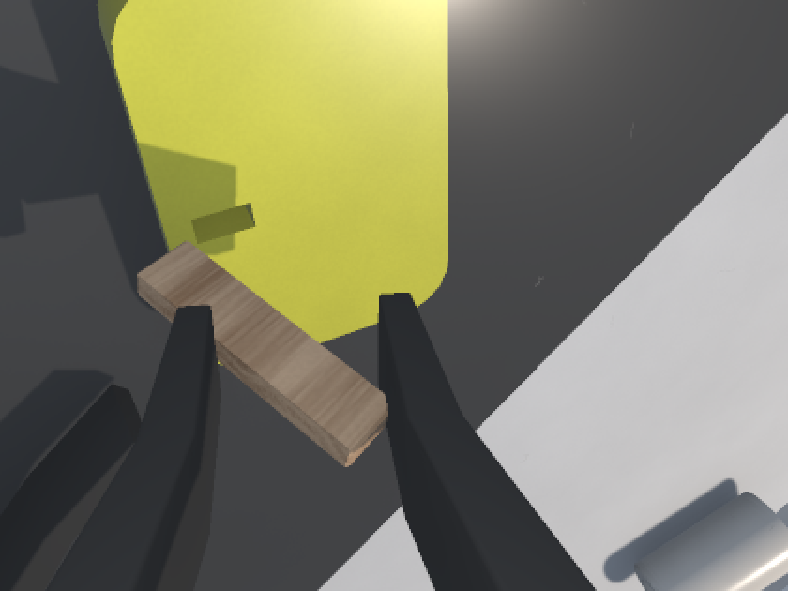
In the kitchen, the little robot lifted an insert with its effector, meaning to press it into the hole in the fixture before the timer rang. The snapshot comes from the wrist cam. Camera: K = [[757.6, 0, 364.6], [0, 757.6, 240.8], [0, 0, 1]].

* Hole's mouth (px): [224, 223]
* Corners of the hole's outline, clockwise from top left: [191, 219], [250, 202], [255, 226], [197, 244]
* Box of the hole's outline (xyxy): [191, 202, 255, 244]
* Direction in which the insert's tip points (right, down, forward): [-0.78, -0.55, 0.32]
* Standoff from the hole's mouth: 8.5 mm
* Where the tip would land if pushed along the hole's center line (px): [152, 239]
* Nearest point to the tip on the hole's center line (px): [235, 247]

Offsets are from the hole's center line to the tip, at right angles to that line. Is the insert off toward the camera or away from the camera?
toward the camera

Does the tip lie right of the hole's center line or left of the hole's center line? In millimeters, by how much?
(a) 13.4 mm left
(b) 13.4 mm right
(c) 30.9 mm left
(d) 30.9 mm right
a

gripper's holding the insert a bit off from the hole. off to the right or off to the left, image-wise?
to the left

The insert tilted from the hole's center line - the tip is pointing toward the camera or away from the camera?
Toward

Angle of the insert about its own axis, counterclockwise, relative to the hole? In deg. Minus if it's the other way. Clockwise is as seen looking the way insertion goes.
-6

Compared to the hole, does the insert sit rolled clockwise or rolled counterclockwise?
Clockwise

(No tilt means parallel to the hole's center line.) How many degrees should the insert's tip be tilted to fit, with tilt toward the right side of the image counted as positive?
26°

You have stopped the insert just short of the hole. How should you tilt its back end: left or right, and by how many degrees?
Left, 26°

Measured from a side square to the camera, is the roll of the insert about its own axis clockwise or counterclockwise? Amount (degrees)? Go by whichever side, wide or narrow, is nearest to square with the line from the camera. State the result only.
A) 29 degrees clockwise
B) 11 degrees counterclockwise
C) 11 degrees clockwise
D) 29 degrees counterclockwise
A
